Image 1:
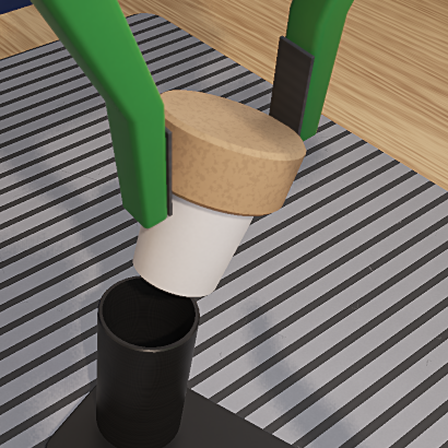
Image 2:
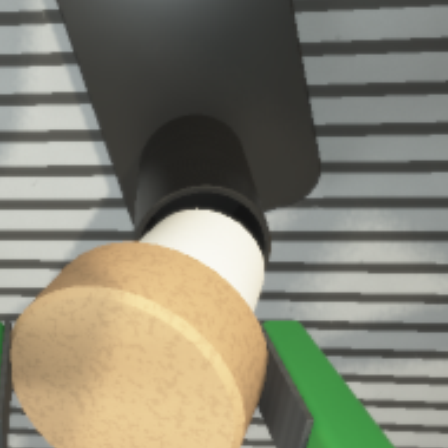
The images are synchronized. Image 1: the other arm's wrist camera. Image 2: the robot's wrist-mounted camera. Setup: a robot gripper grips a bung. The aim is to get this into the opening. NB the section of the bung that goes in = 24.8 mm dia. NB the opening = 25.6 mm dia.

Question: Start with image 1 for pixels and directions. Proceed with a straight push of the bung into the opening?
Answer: Not yet. Tilt the bung's tail end 11.9° to the left and 16.3° nearer to the camera, pivoting on its tip. Shift the bung 6 mm to the left and 4 mm further from the camera. Then guide it straight in.
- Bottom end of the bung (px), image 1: (174, 271)
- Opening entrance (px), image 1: (148, 310)
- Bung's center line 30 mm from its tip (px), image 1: (216, 159)
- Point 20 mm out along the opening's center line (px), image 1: (154, 258)
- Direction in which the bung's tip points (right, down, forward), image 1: [-0.26, 0.79, 0.55]
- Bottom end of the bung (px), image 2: (201, 266)
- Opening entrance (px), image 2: (200, 251)
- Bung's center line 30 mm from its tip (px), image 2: (138, 363)
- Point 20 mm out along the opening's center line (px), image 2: (205, 299)
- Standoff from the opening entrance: 20 mm
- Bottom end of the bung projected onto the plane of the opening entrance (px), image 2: (196, 221)
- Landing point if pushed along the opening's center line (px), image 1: (167, 324)
